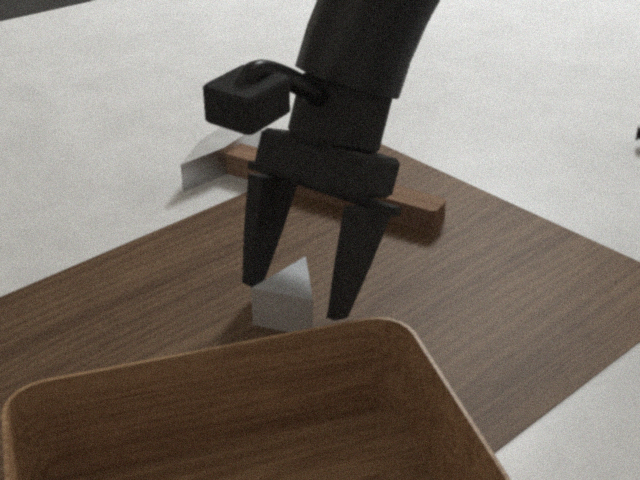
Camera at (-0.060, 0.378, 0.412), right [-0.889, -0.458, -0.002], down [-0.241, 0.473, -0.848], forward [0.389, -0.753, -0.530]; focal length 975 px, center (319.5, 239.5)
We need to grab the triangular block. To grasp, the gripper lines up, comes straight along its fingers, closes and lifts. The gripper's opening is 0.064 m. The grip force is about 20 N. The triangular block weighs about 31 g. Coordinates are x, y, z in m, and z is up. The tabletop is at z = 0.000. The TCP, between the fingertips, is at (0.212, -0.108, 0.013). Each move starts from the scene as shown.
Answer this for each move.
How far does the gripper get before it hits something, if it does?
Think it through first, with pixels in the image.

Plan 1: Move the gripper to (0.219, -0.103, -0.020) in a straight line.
Path of the gripper's tip: (293, 301) to (282, 339)
Height above the table: 0.013 m to -0.020 m
After 0.010 m, a finger hits the table at (259, 296).
Answer: About 0.010 m

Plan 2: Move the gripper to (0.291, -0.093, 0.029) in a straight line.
Path of the gripper's tip: (293, 301) to (185, 264)
Height above the table: 0.013 m to 0.029 m
After 0.010 m, a finger hits the triangular block at (312, 312).
Answer: About 0.010 m

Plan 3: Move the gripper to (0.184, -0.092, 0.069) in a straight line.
Path of the gripper's tip: (293, 301) to (318, 254)
Height above the table: 0.013 m to 0.069 m
Nothing is in the way.
Answer: All the way
